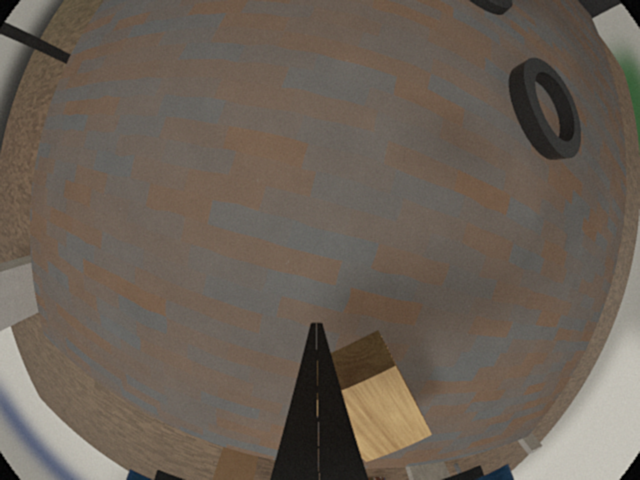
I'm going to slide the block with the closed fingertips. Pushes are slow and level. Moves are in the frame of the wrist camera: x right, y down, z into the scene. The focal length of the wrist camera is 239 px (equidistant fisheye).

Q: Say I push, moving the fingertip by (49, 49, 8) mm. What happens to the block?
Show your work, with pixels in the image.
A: The push goes from (316, 325) to (384, 379).
In the image, it goes mostly right.
The center of mass is at (373, 404). Projected to the push's height, it's at (374, 409).
The push's line passes above the center of mass.
Pushing right, above the center of mass, turns it clockwise.
Answer: It slides, and turns clockwise by about 15° (seen from above).

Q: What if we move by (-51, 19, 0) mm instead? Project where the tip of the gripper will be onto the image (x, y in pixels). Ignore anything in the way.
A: (240, 348)

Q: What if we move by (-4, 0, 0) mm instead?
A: (310, 325)
